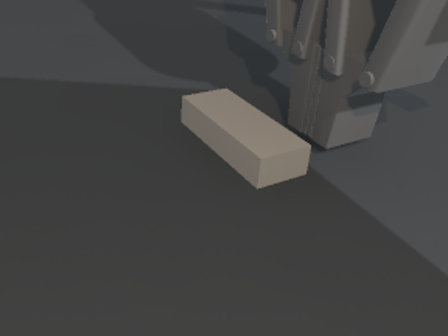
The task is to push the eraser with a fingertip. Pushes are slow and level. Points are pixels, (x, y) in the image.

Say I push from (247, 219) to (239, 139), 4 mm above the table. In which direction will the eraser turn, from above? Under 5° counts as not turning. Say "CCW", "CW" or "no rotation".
CCW
